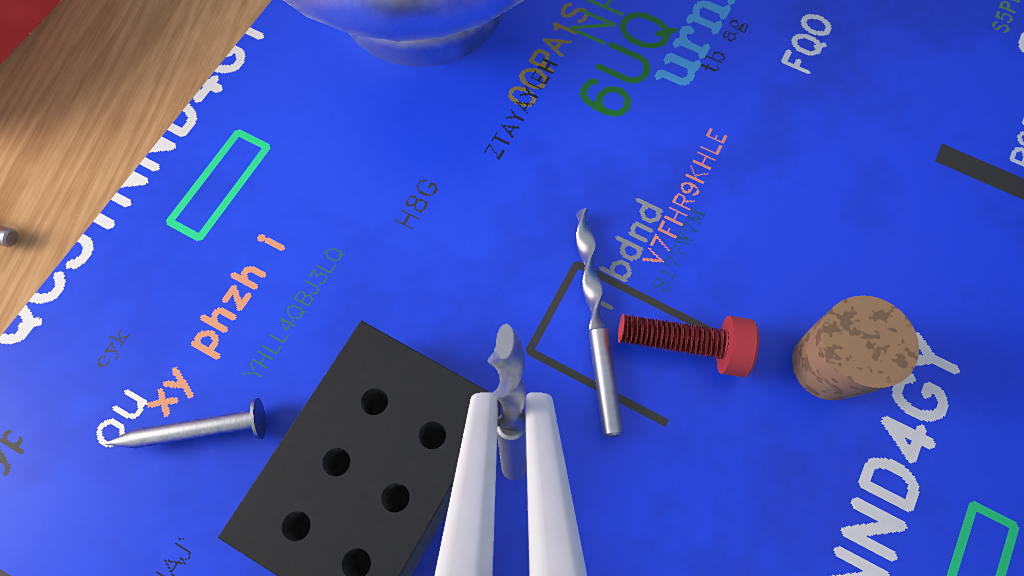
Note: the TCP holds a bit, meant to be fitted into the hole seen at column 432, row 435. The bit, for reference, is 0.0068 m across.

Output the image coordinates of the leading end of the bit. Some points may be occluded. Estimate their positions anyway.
[514, 468]
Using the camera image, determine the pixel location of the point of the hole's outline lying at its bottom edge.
[431, 449]
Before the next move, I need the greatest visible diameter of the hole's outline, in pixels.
28 px
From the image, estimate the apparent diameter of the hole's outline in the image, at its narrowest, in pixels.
27 px
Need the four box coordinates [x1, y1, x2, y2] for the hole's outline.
[418, 421, 446, 449]
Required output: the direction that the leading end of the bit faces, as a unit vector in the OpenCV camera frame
[0.03, 0.50, 0.87]
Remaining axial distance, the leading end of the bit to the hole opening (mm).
Hard to tell when looking along the axis: roughly 2 to 25 mm. A look from the side would settle it.
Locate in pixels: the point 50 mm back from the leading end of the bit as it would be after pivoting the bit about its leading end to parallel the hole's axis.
[518, 442]
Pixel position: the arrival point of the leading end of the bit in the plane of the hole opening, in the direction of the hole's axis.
[513, 471]
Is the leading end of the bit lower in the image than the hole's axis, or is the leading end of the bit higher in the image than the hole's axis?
lower
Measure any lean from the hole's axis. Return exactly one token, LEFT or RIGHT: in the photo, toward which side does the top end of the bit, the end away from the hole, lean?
LEFT
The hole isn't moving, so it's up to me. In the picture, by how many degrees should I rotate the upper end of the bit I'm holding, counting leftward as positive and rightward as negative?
-2°
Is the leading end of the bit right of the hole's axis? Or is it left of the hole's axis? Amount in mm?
right, 23 mm
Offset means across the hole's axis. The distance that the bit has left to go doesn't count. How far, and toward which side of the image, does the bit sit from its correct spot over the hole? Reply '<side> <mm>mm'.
right 23mm
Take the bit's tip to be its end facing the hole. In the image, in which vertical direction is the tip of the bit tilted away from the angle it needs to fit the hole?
Down
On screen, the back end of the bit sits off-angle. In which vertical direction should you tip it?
Down
